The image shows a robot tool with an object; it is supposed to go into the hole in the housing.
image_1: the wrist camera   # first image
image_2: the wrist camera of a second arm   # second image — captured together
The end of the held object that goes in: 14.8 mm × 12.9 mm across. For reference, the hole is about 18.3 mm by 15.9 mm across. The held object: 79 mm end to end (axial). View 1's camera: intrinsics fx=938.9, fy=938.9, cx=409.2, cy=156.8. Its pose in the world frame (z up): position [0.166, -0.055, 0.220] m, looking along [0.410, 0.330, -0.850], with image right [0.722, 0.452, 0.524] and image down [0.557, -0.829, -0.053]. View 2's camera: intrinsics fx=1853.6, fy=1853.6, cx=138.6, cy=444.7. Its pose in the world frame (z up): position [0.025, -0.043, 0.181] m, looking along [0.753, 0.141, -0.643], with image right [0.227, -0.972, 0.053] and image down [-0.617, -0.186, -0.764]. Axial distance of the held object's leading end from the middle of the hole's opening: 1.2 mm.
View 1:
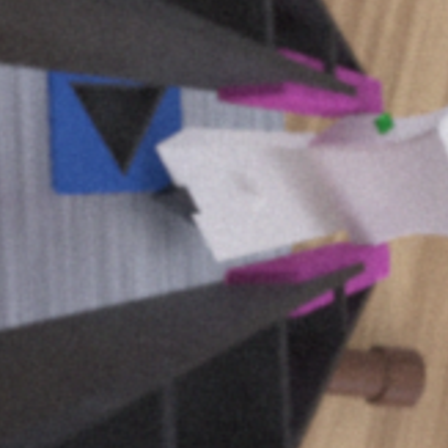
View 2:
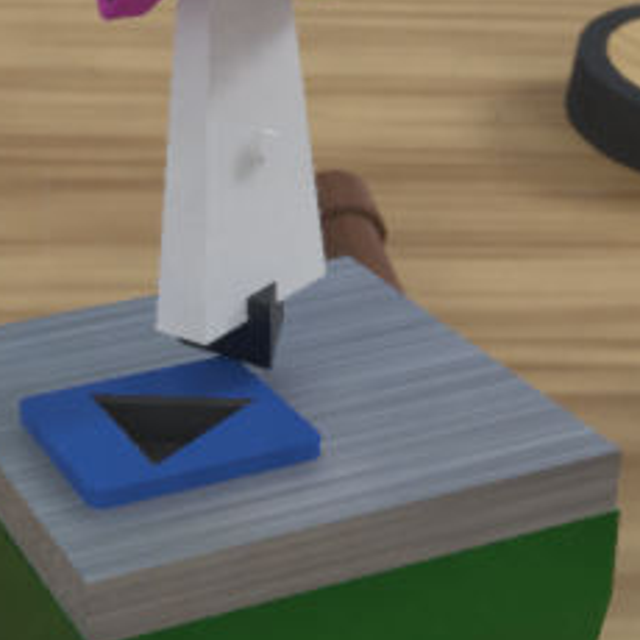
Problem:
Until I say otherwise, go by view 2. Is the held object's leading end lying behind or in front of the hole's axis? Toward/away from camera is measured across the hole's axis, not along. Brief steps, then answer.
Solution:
View 2: tip at (244, 345), hole at (166, 418)
View 1: tip at (185, 196), hole at (121, 114)
Let g be the gap along the axis, d the offset away from view 2's camera, and s the offset to the right in view 2
s ≈ 9.8 mm
In view 2 it looks 9.0 mm out along the axis: 0.89 g + 0.46 d - 0.01 s = 9.0
In view 1 it looks 18.1 mm across the axis (down is positive): 0.57 d + 0.82 s = 18.1
Solving: g = 1.1 mm, d = 17.7 mm
Final answer: Behind
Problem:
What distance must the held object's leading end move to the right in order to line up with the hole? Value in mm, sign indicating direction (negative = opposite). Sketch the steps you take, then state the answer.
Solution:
Tip at (244, 345), hole at (166, 418)
Gap along the axis ≈ 1.2 mm
Pushed straight in, it lands at (244, 353)
Its miss has a component of 79.2 px to the right
Scale that way ≈ 8.07 px/mm
Offset = 79.2 / 8.07 = 9.8 mm
Final answer: -9.8
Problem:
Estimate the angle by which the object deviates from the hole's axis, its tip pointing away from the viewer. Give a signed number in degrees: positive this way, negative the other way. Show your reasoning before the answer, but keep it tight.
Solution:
If it were straight, the object would be seen about 65° from end-on
It's seen about 64° from end-on
Its tail end leans 65 - 64 = 1° toward the viewer, so its tip points away from the viewer
Final answer: 1
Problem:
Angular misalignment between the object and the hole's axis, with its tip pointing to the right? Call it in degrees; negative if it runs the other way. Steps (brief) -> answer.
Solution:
Tip at (244, 345)
30 mm back along its center line: (237, 119)
If it were straight, that would be at (242, 118)
The difference has a component of 4.9 px to the left
At about 8.34 px/mm, that's 4.9 / 8.34 = 0.6 mm
Its tail end leans asin(0.6 / 30) = 1° that way, so its tip points to the right
Final answer: 1
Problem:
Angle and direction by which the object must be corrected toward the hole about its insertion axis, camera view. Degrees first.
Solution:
28° clockwise
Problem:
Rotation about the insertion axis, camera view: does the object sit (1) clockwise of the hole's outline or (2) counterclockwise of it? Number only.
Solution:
2
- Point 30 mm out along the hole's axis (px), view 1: (208, 98)
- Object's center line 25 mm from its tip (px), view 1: (259, 189)
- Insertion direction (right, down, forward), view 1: [-0.70, 0.06, 0.71]
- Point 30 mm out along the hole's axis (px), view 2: (159, 180)
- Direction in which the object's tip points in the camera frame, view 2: [0.05, 0.88, 0.48]
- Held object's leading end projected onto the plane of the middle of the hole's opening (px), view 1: (182, 196)
